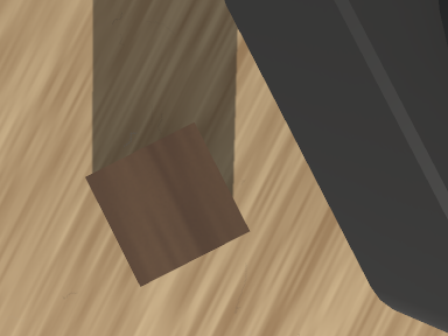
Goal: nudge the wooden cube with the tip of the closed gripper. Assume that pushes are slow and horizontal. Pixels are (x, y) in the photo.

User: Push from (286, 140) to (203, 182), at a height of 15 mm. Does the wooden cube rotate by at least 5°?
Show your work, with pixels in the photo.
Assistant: In the photo, it goes mostly left.
The center of mass is at (164, 203).
The push's line passes through the center of mass.
Pushing left, through the center of mass, slides it with almost no turn.
Answer: No.
